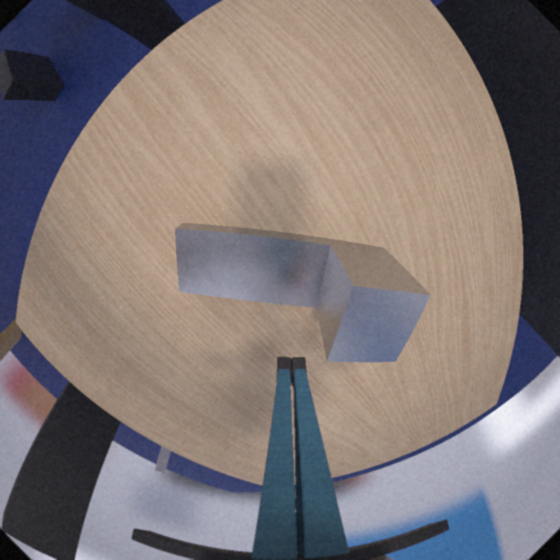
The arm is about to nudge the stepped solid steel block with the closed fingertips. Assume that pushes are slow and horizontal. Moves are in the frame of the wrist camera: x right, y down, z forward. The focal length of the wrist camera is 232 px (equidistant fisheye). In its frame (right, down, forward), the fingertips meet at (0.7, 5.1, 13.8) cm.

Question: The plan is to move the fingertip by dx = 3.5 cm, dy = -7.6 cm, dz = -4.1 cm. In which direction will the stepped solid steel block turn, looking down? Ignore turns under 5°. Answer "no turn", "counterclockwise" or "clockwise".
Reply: no turn

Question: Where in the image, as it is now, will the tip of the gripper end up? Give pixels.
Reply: (373, 223)

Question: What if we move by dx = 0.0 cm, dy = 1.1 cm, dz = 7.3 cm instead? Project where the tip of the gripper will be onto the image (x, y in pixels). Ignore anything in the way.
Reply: (287, 345)

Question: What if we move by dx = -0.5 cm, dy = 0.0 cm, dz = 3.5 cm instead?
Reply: (282, 346)

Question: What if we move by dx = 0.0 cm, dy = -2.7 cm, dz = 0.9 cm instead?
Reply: (290, 318)

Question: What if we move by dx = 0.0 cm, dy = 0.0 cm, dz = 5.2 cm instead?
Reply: (288, 341)
